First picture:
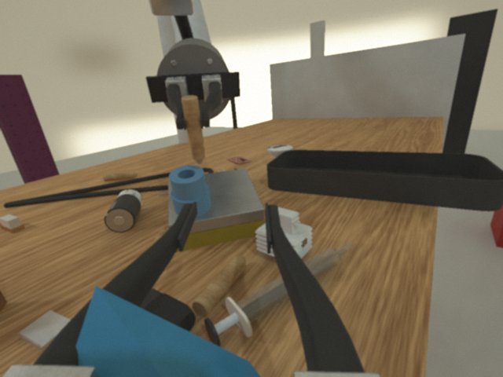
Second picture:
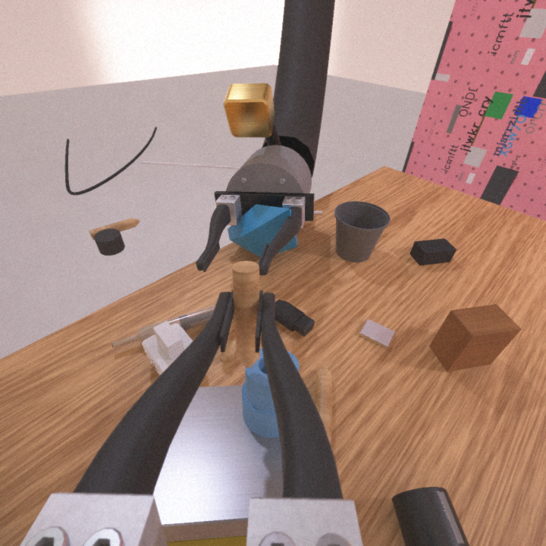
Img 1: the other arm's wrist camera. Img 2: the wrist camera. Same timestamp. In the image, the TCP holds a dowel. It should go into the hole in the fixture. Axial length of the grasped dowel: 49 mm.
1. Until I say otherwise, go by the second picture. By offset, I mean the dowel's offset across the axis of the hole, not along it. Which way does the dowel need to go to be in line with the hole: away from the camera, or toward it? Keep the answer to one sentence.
It needs to go away from the camera.
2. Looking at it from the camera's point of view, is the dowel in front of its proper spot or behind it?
front
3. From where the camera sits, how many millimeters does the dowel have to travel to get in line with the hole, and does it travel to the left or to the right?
11 mm, to the right
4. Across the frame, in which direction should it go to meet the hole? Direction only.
right
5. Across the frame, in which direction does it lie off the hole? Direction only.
left
